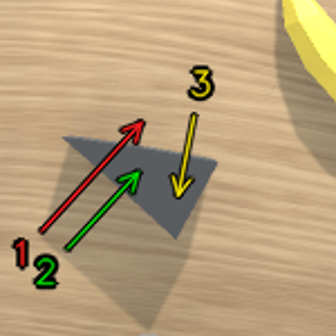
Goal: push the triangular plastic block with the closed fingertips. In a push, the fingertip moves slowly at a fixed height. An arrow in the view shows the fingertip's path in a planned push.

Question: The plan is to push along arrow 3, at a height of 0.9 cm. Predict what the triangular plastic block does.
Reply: It slides, and turns clockwise by about 45° (seen from above).

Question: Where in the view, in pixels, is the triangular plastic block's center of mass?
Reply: (153, 176)

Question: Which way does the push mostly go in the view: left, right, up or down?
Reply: down

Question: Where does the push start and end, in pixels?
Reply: From (194, 115) to (178, 195)
